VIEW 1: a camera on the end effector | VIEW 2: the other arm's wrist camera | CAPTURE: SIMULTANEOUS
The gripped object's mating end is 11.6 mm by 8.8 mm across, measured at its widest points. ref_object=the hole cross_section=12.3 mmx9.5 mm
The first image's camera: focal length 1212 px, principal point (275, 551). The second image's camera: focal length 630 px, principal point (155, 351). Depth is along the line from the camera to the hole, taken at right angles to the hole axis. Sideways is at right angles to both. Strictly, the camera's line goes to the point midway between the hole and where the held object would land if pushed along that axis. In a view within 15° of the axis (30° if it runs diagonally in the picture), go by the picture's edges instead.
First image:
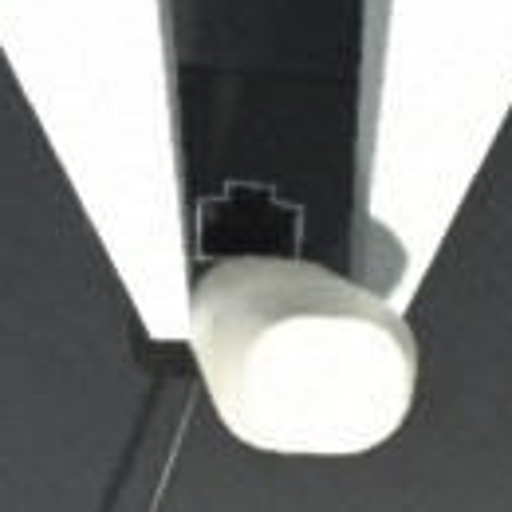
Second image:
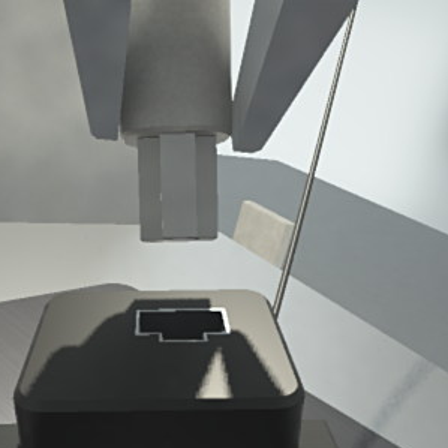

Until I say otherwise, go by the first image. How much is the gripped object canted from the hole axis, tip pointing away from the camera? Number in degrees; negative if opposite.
20
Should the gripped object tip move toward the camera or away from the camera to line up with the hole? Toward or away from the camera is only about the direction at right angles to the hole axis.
Away
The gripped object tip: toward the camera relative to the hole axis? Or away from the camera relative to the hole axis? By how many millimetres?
Toward, 11.1 mm
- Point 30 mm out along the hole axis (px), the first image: (282, 134)
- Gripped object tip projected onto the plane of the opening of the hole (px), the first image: (246, 323)
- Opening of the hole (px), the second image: (181, 321)
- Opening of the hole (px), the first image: (249, 231)
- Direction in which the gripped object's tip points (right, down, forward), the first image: [-0.12, -0.30, 0.94]
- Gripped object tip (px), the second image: (178, 240)
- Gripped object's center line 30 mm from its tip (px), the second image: (173, 35)
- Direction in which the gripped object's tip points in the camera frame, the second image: [0.03, 0.99, 0.12]
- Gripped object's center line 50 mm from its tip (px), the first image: (320, 378)
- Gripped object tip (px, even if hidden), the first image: (253, 306)
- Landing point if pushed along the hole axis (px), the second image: (178, 289)
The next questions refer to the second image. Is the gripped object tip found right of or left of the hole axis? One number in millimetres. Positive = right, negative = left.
-0.5
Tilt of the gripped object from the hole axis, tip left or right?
Right
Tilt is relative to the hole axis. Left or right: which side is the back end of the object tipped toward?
Left
